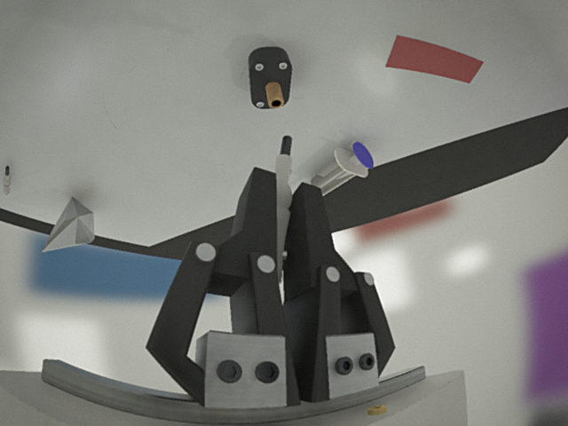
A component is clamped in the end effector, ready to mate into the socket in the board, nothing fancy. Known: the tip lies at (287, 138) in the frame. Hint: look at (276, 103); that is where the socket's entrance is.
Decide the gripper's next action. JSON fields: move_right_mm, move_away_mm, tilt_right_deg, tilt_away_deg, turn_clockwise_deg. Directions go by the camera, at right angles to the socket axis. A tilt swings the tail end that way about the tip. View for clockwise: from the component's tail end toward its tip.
{"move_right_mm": -1.8, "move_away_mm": -1.1, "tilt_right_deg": 14, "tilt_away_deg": 8, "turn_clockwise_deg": 0}
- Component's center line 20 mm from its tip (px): (282, 171)
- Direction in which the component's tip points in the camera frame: [0.12, -0.89, 0.44]
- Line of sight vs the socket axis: 43°
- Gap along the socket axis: 25.1 mm
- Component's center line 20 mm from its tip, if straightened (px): (294, 173)
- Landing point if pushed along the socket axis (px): (279, 104)
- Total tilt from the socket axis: 16°
